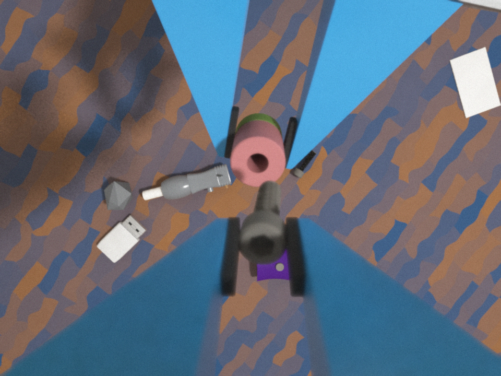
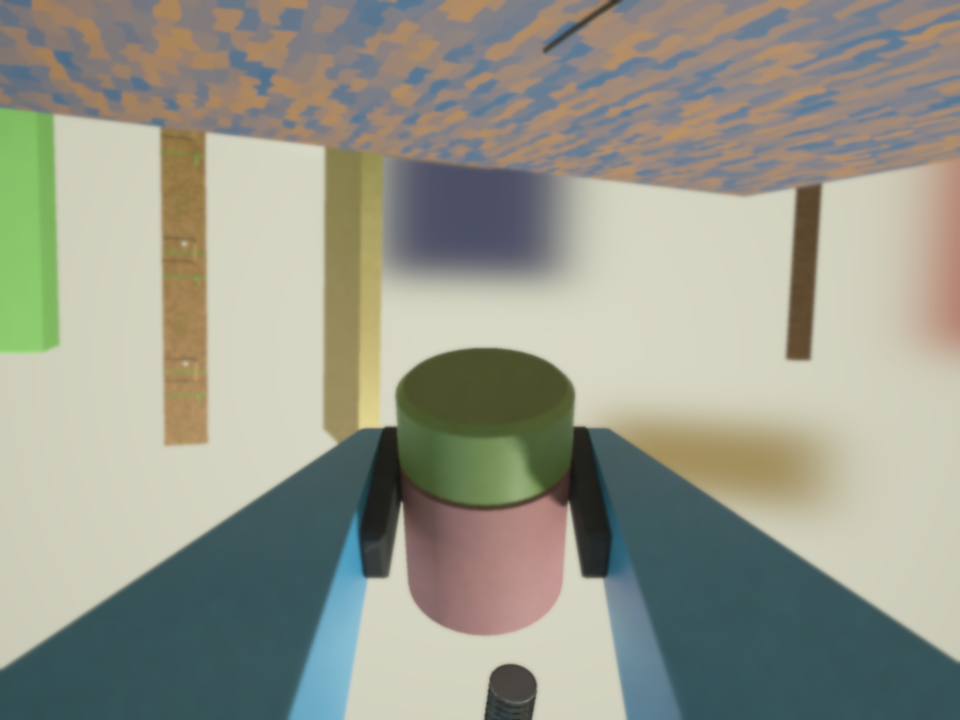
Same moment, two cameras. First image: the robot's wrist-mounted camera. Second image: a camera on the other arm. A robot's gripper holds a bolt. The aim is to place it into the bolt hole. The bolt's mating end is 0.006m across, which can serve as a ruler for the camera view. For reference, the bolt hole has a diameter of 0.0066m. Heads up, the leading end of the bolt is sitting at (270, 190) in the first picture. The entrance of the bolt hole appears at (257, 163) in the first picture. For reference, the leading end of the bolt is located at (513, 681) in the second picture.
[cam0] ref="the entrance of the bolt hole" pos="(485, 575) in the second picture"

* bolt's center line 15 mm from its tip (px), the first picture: (265, 217)
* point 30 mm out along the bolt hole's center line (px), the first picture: (256, 219)
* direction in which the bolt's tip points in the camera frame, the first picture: [0.11, -0.38, 0.92]
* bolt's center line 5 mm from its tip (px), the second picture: (508, 712)
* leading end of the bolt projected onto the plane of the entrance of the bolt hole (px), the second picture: (516, 578)
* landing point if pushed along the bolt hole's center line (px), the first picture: (269, 163)

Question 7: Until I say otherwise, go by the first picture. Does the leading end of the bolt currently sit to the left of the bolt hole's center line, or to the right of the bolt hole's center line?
right

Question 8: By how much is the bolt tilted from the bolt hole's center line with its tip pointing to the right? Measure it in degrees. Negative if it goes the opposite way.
+4.6

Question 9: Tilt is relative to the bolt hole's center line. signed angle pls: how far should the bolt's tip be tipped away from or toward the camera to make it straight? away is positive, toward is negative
-6.6°

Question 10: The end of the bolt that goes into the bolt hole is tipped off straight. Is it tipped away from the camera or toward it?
away

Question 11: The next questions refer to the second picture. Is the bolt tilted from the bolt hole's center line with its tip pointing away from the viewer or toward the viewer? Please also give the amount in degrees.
5.7° away

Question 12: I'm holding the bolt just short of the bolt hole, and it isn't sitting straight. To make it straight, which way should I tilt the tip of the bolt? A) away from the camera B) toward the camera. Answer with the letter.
B
